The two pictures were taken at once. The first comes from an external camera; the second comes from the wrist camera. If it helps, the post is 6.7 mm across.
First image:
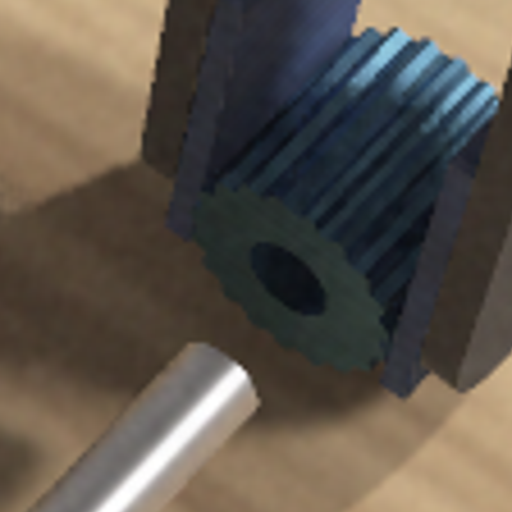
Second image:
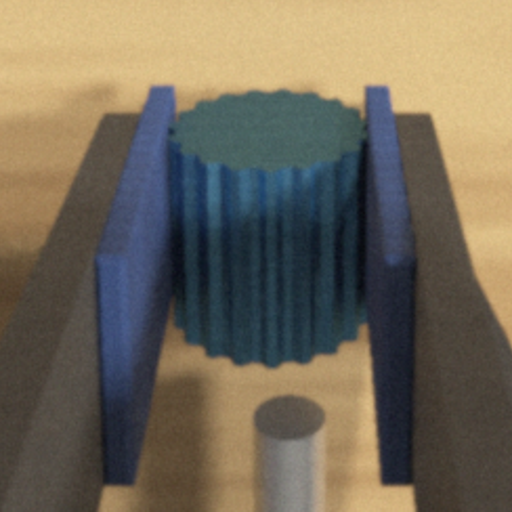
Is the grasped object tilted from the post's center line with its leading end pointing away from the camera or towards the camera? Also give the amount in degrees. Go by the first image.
0.0°

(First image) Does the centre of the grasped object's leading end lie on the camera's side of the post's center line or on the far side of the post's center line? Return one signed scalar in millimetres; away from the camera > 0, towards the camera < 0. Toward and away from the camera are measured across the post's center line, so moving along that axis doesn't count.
+1.4

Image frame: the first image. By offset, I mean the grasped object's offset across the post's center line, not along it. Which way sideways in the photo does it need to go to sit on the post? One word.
right

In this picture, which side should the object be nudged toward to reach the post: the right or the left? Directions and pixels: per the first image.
It should be nudged toward the right.
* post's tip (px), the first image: (219, 378)
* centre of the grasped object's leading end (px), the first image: (288, 279)
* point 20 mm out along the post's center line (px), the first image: (390, 197)
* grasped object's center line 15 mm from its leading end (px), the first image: (414, 146)
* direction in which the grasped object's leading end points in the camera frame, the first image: [-0.66, 0.65, -0.37]
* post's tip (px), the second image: (289, 417)
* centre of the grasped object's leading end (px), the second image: (271, 310)
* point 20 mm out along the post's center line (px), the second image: (288, 217)
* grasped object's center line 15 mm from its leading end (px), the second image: (270, 157)
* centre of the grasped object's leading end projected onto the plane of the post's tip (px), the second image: (271, 410)
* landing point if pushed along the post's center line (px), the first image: (200, 372)
